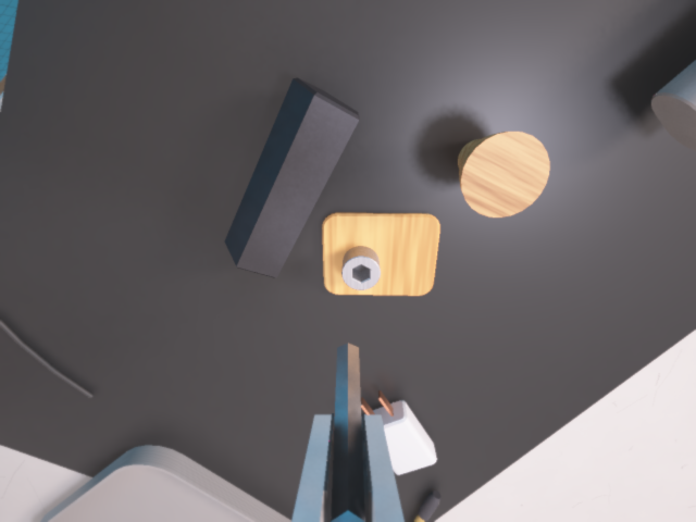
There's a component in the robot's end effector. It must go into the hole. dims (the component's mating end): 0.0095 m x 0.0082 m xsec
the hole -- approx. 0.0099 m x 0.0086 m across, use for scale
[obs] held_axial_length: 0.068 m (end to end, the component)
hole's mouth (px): (361, 274)
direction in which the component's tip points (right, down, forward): [0.00, -0.49, 0.87]
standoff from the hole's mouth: 45 mm
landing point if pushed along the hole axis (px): (350, 290)

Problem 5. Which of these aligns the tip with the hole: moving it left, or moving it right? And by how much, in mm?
right, 5 mm

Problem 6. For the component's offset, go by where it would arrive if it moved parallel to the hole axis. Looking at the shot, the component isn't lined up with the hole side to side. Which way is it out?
Left

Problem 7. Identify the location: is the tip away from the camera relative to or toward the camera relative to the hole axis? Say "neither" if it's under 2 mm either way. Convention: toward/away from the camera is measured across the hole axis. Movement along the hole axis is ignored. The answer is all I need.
away

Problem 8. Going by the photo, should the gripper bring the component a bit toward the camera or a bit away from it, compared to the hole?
A bit toward the camera, 10 mm.

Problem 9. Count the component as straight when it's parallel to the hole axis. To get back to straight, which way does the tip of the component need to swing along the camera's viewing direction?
Away from the camera

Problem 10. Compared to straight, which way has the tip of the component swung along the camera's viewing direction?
Toward the camera

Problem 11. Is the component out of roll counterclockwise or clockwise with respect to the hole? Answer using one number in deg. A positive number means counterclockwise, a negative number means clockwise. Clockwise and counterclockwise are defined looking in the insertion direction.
0

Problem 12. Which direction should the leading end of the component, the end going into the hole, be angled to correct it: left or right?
right

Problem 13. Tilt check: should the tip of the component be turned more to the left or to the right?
right
